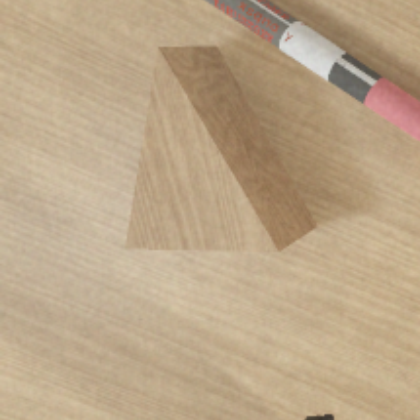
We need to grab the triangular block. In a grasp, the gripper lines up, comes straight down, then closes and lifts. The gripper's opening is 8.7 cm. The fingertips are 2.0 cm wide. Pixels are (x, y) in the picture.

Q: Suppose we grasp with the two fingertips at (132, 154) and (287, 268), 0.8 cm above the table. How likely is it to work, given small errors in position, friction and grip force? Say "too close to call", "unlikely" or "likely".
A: too close to call
